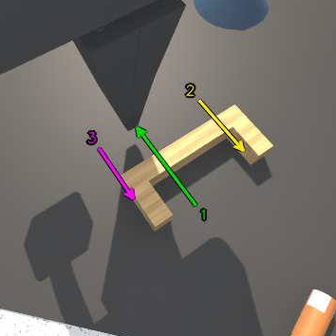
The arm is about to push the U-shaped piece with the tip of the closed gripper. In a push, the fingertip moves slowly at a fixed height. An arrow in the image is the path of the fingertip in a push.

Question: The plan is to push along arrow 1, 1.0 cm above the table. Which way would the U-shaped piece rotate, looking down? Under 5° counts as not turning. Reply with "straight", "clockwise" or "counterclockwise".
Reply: clockwise
